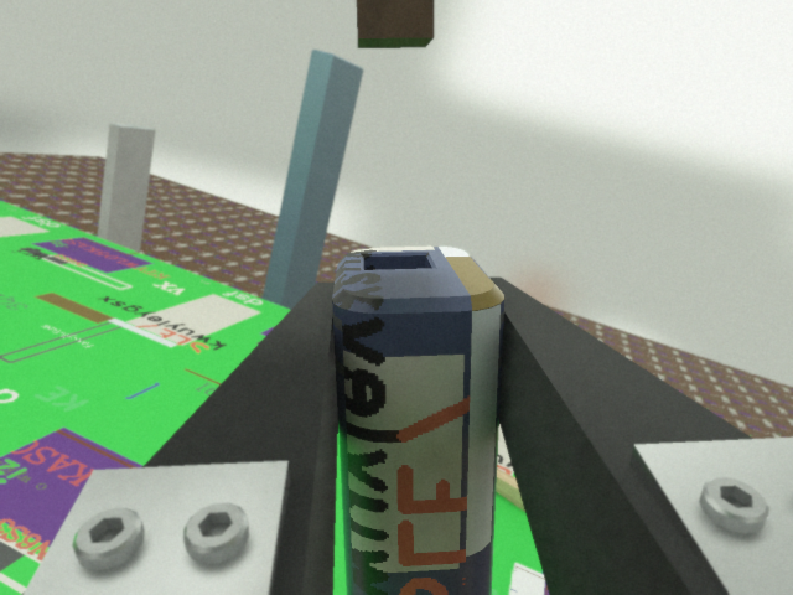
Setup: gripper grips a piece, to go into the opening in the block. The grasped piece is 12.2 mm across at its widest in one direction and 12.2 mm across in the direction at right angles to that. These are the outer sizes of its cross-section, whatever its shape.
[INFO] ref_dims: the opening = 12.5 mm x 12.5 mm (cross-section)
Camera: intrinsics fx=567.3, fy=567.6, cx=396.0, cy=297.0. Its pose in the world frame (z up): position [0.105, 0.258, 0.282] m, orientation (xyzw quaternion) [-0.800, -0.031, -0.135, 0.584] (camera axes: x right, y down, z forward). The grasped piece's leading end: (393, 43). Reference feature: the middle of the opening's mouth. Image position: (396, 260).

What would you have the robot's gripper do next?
It's lined up and straight, so push it straight in.
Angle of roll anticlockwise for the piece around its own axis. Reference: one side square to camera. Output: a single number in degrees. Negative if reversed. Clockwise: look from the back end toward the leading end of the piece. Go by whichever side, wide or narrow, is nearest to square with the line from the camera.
3
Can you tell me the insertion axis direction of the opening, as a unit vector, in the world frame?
[0.26, -0.03, -0.96]
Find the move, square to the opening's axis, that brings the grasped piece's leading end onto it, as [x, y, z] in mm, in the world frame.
[0.0, 0.1, 0.0]
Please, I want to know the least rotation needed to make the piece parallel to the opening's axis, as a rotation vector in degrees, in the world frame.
[0, 0, 0]
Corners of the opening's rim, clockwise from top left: (363, 254), (425, 252), (433, 267), (363, 269)
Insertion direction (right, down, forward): [0.01, 0.96, 0.29]
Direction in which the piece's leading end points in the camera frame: [0.01, 0.96, 0.29]
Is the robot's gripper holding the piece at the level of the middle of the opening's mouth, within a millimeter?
No
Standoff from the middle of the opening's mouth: 37.8 mm
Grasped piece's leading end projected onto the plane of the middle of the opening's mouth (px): (396, 260)
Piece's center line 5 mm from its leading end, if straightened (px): (393, 10)
